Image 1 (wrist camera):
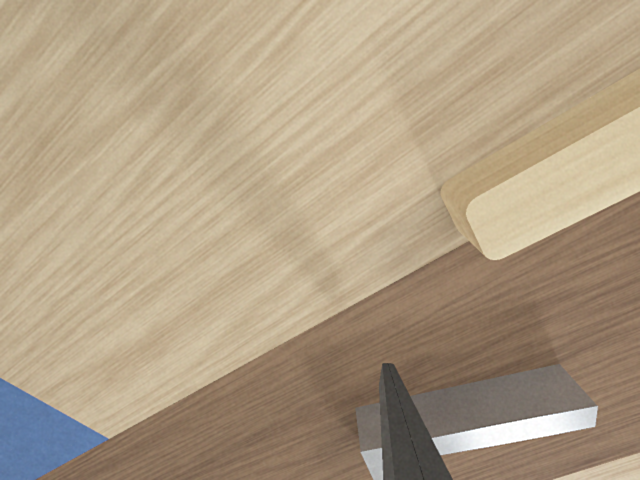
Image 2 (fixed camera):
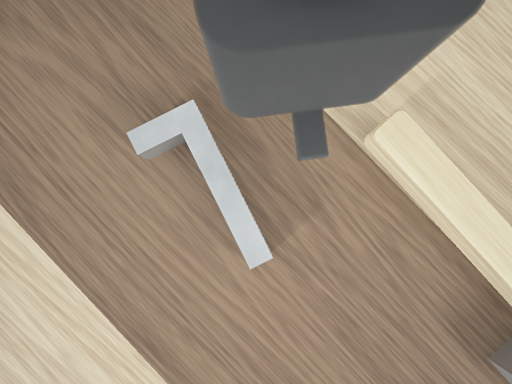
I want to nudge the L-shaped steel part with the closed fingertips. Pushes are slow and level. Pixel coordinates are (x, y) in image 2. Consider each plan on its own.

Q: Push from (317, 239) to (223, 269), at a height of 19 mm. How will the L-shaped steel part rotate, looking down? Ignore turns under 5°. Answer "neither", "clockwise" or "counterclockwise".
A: clockwise

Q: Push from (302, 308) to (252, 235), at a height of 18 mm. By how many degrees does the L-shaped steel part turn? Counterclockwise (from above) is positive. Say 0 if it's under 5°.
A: 0

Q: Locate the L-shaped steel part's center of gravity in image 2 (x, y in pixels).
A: (209, 174)
